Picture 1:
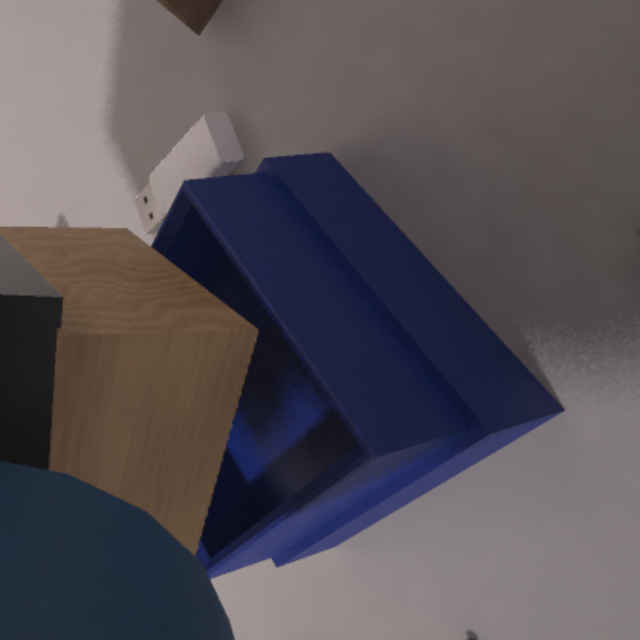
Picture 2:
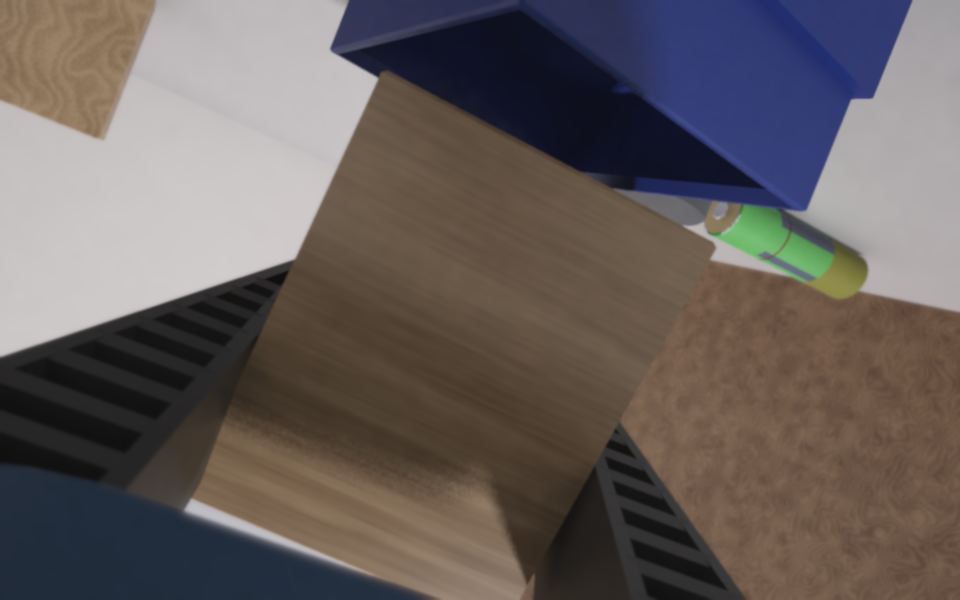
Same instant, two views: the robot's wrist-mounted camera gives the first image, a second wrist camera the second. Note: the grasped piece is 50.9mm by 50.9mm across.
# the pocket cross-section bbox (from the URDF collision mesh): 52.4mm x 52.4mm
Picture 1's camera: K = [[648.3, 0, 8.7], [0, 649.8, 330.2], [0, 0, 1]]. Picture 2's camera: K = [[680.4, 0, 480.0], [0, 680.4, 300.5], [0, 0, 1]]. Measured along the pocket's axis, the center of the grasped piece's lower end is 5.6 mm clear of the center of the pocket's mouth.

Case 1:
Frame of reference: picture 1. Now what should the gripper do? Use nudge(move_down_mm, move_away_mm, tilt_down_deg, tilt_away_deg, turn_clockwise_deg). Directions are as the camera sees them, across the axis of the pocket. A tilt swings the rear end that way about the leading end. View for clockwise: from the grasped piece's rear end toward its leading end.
nudge(2.6, -3.4, 9, -4, 27)
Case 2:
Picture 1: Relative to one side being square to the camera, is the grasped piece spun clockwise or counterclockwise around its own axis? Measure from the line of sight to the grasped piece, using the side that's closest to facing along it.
clockwise
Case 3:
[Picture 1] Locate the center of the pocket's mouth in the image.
(193, 392)
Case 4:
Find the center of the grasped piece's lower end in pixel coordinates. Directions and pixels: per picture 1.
(157, 387)
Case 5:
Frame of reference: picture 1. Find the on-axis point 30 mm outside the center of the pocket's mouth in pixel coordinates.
(58, 423)
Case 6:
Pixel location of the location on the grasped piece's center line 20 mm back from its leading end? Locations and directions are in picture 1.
(64, 392)
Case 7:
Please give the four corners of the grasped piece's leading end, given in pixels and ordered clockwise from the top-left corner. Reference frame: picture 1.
(129, 231), (258, 331), (191, 571), (96, 421)
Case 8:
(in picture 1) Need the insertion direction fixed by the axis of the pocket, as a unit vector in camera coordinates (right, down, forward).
[0.93, -0.16, 0.34]
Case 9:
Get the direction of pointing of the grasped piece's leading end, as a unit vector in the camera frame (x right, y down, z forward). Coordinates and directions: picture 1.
[0.97, -0.03, 0.25]
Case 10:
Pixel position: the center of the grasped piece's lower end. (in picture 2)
(533, 162)
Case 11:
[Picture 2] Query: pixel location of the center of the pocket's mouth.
(550, 126)
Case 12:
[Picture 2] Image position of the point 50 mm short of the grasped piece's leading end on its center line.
(405, 414)
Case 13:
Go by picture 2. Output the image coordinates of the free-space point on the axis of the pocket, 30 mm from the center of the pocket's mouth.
(482, 296)
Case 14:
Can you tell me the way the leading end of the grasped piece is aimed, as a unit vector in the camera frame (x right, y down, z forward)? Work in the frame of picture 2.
[0.45, -0.88, -0.14]
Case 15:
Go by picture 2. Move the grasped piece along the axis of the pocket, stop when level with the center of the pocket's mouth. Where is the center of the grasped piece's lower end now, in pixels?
(545, 131)
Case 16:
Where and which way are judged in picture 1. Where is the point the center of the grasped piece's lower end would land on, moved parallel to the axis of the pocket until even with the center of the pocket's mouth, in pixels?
(180, 382)
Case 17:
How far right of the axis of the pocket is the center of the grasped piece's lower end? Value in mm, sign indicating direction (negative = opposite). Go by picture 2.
-0.5
